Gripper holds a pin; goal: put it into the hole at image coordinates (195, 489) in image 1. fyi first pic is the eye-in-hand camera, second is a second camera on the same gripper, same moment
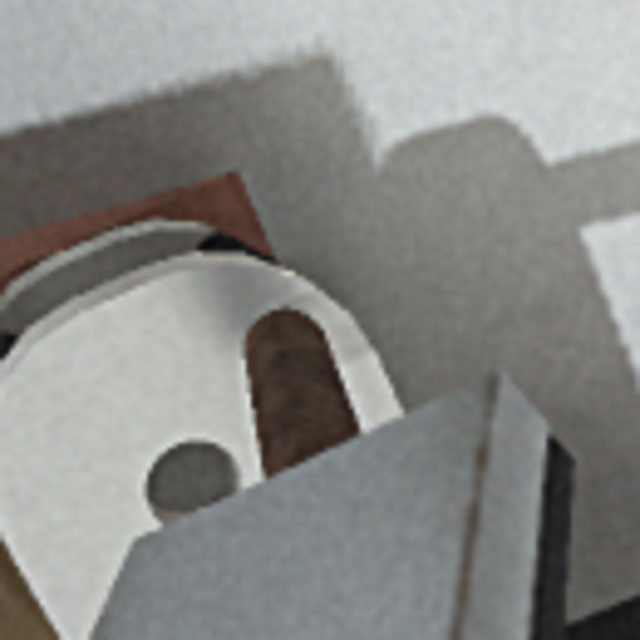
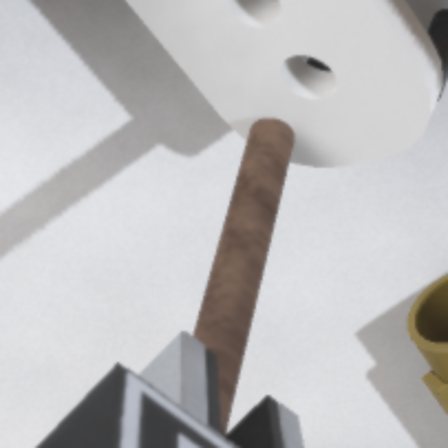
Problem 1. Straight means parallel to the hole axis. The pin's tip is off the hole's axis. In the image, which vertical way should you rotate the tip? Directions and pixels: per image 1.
Down

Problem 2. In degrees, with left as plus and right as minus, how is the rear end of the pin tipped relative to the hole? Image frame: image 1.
+12°

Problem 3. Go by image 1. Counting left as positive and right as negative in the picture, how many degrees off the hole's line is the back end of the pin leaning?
12°

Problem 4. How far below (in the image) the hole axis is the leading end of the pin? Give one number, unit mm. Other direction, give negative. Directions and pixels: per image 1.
-10.9

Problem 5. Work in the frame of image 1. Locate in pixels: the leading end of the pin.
[286, 349]

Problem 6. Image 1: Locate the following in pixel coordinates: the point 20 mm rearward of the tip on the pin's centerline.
[309, 439]

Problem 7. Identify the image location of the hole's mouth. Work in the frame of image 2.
[308, 77]

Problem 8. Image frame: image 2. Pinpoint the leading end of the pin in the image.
[272, 135]

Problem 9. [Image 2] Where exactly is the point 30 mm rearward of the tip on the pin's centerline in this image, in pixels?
[231, 294]

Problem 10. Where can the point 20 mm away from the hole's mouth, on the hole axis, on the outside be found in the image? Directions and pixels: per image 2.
[255, 186]

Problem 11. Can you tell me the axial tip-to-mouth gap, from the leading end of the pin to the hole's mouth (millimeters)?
0.8 mm

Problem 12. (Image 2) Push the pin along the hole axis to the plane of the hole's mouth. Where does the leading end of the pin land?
[274, 131]

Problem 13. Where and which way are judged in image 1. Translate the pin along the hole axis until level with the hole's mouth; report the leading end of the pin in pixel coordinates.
[283, 347]

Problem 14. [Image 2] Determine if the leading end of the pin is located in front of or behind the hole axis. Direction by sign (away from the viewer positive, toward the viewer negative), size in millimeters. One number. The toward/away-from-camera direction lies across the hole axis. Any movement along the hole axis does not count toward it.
+13.2
